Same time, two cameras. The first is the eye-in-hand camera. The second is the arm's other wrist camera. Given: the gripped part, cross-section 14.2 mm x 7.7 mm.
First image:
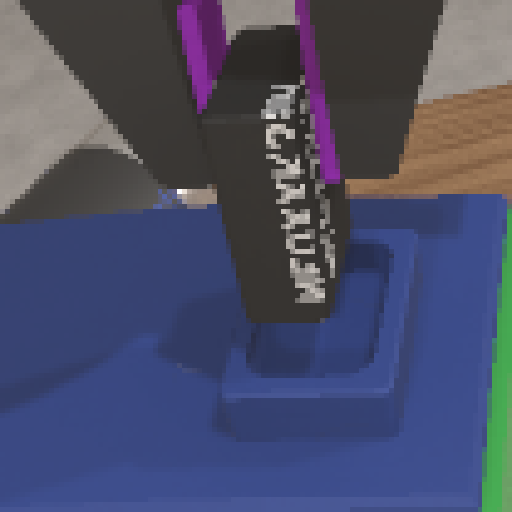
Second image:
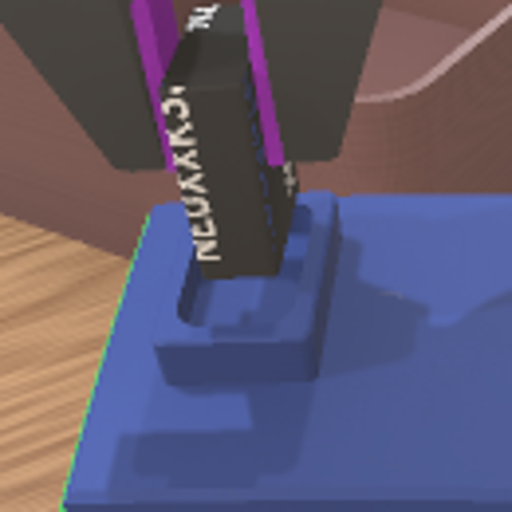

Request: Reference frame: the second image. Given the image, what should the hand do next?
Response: It's lined up and straight, so guide it straight in.
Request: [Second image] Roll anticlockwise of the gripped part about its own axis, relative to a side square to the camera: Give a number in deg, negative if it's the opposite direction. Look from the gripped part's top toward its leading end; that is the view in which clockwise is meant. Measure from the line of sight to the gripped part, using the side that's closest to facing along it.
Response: -17
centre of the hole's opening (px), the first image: [321, 305]
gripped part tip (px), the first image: [301, 272]
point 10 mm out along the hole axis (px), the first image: [305, 224]
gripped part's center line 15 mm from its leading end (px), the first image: [276, 142]
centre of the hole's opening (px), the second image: [246, 260]
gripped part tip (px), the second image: [252, 232]
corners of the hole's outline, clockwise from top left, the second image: [206, 205], [316, 201], [291, 323], [171, 327]
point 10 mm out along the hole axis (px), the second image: [230, 185]
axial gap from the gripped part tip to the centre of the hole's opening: 4 mm
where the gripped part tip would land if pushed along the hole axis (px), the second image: [258, 261]
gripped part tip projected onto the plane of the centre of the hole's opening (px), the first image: [308, 303]
